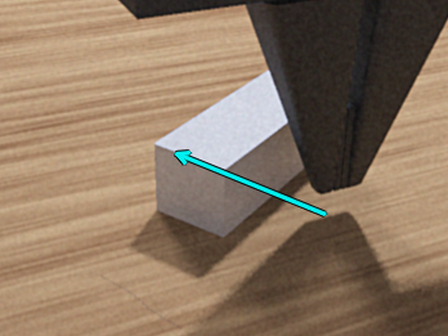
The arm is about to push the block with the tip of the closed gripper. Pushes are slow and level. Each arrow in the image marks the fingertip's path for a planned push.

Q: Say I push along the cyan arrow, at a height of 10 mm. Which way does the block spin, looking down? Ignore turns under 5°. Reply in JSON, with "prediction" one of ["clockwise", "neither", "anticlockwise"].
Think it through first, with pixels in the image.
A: The push goes from [324, 213] to [177, 153].
In the image, it goes mostly left.
The center of mass is at [249, 145].
The push's line passes below the center of mass.
Pushing left, below the center of mass, turns it clockwise.
Answer: {"prediction": "clockwise"}
